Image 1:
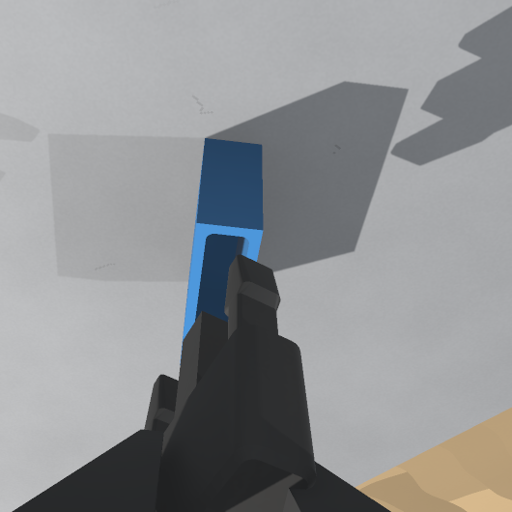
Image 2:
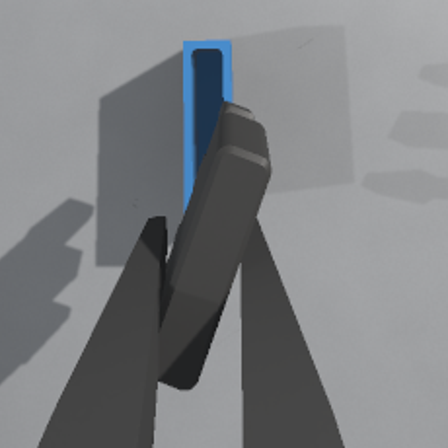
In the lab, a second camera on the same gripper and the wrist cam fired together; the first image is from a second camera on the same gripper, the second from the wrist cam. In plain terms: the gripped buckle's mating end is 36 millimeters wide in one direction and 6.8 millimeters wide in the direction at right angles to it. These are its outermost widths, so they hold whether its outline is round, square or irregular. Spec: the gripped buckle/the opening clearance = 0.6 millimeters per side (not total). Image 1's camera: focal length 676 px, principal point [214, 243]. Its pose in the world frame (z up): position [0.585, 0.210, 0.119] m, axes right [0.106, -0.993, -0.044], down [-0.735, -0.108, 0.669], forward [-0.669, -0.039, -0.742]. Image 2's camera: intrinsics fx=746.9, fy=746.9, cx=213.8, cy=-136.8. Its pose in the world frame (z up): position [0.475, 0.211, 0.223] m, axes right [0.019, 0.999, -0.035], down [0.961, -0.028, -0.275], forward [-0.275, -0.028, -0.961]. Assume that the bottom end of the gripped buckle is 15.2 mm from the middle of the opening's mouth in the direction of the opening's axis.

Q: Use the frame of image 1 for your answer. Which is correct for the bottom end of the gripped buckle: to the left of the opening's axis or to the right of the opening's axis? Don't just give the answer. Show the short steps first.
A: Leading end at [210, 331], opening at [217, 304]
Gap along the axis ≈ 15.2 mm
Pushed straight in, it lands at [213, 270]
Its miss has a component of 5.4 px left
Scale that way ≈ 5.14 px/mm
Offset = 5.4 / 5.14 = 1.1 mm
Final answer: left

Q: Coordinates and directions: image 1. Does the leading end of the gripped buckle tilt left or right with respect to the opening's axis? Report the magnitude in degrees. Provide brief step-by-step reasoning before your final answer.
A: Leading end at [210, 331]
30 mm back along its center line: [202, 467]
If it were straight, that would be at [199, 495]
The difference has a component of 1.2 px right
At about 7.27 px/mm, that's 1.2 / 7.27 = 0.2 mm
Its tail end leans asin(0.2 / 30) = 0° that way
Final answer: 0°

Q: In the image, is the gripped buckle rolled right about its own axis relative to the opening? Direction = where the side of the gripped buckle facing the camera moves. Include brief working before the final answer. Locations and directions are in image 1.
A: Across its leading end, its midline runs from [192, 323] to [227, 339]
Matched to the opening, that would run from [190, 329] to [229, 333]
So it's rolled about 22° right
Final answer: yes

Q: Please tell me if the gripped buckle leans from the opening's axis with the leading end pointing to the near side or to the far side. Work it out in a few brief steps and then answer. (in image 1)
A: If it were straight, the gripped buckle would be seen about 50° from end-on
It's seen about 37° from end-on
Its tail end leans 50 - 37 = 13° to the near side, so its leading end points to the far side
Final answer: far side

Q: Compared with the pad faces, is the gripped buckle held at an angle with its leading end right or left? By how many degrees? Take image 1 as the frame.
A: right, 1°

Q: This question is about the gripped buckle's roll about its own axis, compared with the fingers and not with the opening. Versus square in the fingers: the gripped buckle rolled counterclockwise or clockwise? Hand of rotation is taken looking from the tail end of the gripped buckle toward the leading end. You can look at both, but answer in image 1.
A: clockwise

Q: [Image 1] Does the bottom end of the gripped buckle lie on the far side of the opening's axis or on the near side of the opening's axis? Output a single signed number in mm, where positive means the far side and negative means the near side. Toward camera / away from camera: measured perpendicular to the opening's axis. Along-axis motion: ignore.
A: -9.4

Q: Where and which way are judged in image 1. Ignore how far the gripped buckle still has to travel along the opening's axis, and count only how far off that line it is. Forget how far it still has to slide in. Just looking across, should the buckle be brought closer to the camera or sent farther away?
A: farther away

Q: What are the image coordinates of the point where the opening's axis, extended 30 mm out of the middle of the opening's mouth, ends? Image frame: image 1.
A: [209, 437]

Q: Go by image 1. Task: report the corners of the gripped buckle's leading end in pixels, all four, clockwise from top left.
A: [238, 253], [274, 270], [185, 400], [152, 386]

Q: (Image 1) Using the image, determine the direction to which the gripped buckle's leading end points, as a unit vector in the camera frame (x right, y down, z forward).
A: [0.03, -0.50, 0.87]

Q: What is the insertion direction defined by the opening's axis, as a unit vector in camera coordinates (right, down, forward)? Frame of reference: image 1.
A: [0.04, -0.67, 0.74]

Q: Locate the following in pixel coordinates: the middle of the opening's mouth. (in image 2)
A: [208, 125]

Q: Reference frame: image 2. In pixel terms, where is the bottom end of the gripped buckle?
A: [213, 173]

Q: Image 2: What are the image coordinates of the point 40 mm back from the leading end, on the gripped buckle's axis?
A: [207, 255]

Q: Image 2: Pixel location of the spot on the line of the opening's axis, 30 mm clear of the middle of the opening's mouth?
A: [201, 134]

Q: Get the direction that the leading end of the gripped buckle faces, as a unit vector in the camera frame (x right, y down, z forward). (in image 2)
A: [0.02, 0.06, 1.00]

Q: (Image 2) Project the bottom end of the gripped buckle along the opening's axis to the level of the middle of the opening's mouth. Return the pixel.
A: [215, 166]
